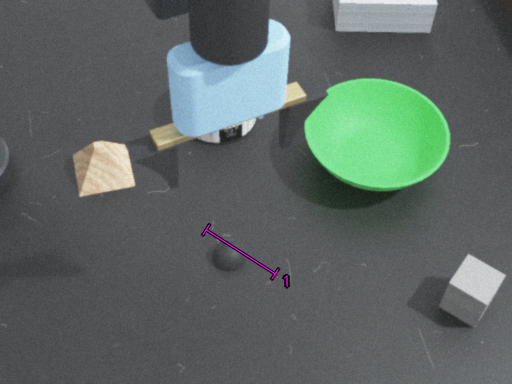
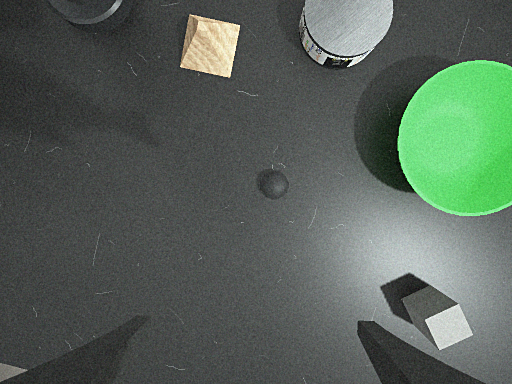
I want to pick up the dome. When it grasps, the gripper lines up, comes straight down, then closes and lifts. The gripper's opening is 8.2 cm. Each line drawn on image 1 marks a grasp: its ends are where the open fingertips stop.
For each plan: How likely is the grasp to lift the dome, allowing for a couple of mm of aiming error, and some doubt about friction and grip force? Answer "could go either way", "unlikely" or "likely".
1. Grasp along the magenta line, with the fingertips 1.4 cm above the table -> unlikely
